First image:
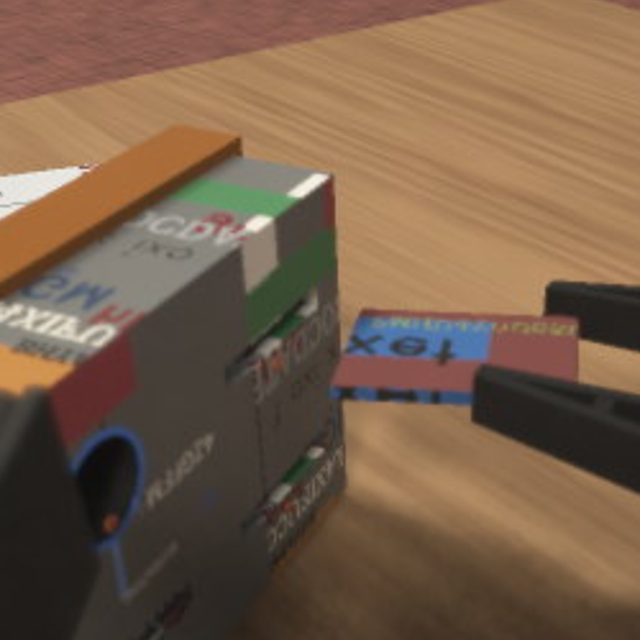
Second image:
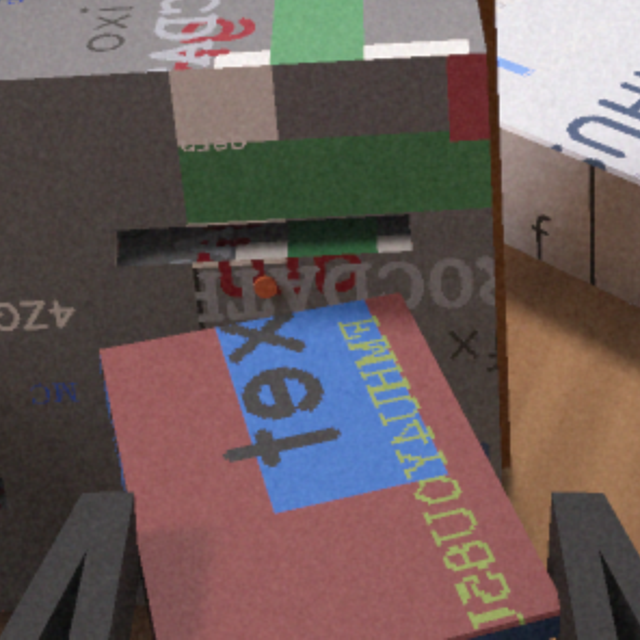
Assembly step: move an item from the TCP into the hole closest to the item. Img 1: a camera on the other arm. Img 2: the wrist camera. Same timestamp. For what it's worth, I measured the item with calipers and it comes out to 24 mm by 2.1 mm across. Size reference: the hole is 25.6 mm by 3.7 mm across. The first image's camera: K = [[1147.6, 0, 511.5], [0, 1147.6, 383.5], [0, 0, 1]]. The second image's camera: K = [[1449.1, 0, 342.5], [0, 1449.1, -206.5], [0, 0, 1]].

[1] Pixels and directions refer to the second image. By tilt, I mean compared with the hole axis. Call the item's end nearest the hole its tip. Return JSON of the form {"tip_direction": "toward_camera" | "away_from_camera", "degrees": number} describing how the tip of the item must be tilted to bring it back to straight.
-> {"tip_direction": "toward_camera", "degrees": 4}

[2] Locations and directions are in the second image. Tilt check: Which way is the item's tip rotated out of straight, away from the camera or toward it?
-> The tip is rotated 4° away from the camera.

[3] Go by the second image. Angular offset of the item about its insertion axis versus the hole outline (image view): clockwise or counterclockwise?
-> clockwise

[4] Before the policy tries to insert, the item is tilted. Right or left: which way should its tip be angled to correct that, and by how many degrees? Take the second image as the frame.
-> Right, 16 degrees
